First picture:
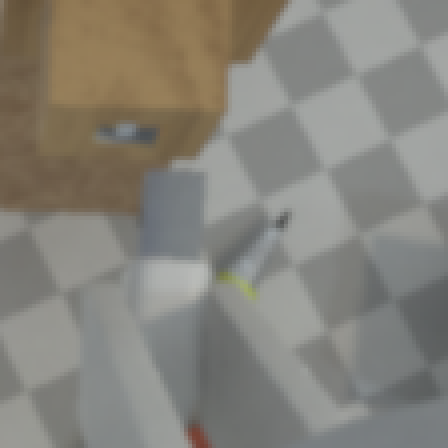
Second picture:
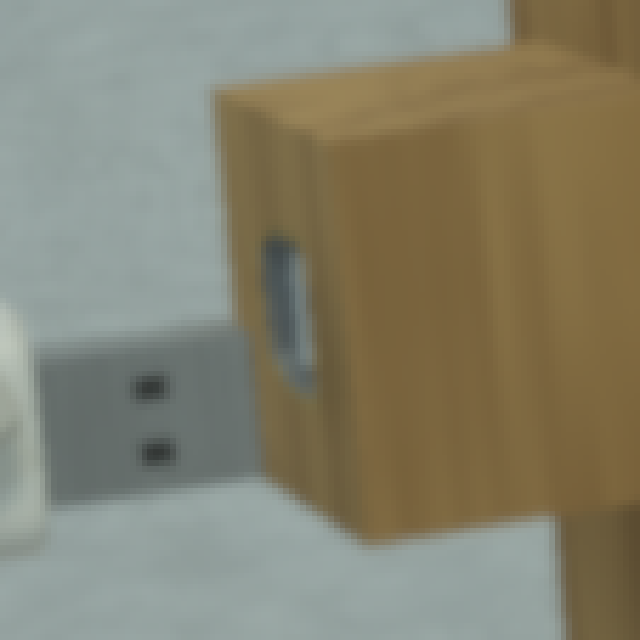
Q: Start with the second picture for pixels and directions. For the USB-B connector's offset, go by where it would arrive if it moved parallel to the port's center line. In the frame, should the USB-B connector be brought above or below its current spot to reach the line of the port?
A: Above
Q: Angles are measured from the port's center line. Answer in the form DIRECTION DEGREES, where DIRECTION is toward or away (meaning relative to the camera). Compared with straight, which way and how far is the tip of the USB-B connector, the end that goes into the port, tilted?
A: toward 4
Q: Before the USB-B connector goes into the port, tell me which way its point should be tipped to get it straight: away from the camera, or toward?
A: Away
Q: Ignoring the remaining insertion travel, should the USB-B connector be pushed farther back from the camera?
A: Yes.
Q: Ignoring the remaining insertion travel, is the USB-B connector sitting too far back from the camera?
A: No.
